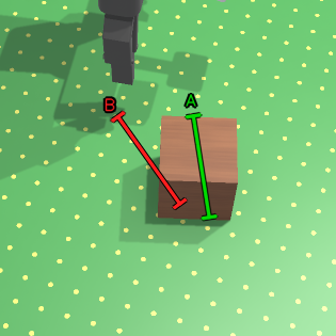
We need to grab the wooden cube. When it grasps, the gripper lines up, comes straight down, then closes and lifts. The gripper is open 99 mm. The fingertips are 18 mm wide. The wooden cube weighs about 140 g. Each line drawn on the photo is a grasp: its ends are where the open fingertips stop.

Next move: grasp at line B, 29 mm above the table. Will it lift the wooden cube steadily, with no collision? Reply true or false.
false
